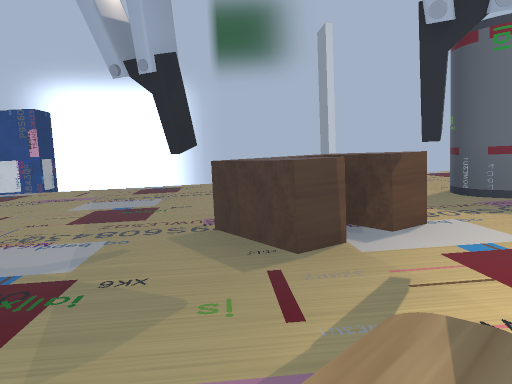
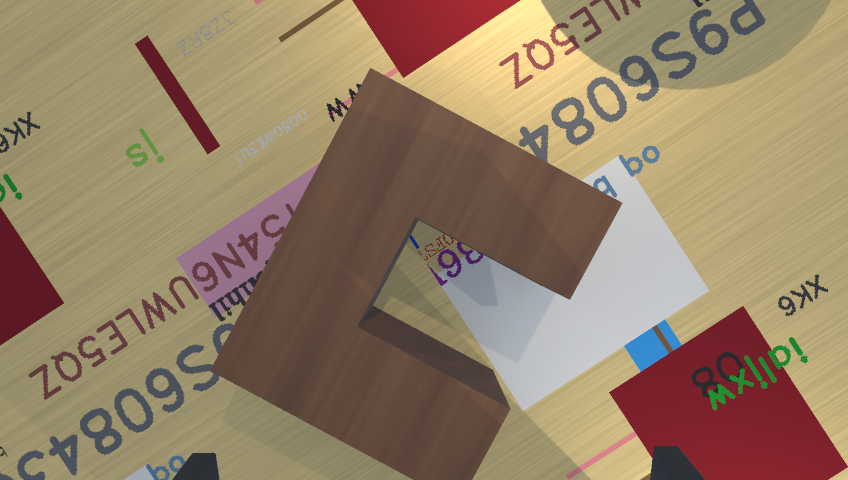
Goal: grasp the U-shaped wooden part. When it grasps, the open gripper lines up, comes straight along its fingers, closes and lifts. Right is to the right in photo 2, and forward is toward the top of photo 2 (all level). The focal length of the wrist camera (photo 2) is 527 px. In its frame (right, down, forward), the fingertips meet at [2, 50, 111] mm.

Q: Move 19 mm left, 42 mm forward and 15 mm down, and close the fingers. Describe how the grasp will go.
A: A finger hits the U-shaped wooden part on the way in.
